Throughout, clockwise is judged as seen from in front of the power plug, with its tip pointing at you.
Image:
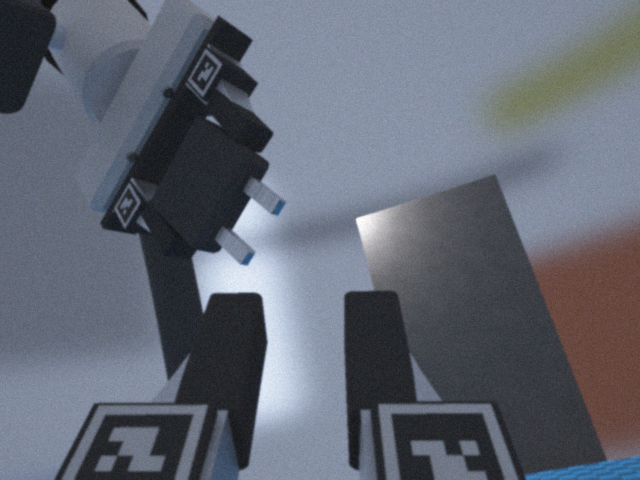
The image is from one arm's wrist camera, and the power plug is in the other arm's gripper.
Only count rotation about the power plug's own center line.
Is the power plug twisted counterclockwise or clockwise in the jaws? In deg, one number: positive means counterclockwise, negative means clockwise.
-3
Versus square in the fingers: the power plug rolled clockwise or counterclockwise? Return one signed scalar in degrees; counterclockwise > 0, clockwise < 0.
-3
